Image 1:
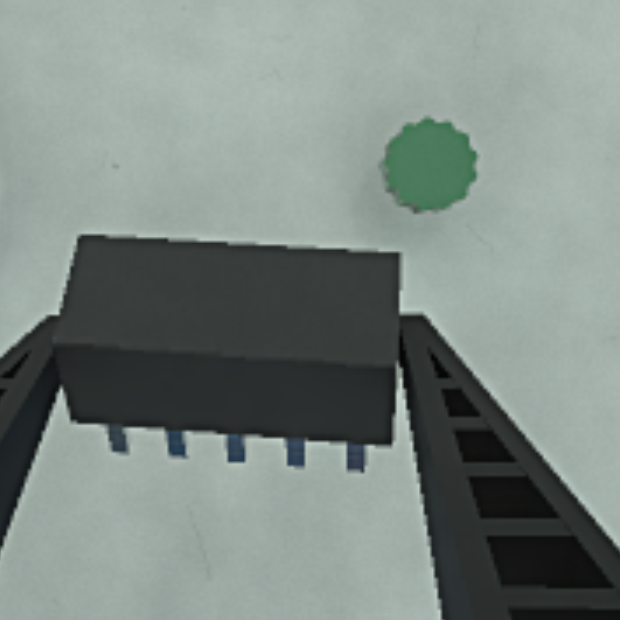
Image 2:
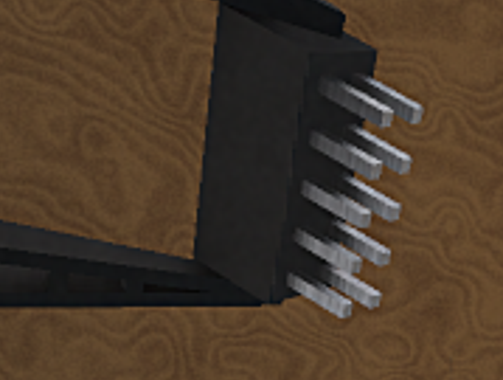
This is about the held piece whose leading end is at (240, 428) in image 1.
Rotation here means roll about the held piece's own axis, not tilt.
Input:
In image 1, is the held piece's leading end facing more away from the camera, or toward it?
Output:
away
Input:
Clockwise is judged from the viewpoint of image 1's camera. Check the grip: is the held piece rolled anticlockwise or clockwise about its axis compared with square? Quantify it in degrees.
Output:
clockwise, 5°
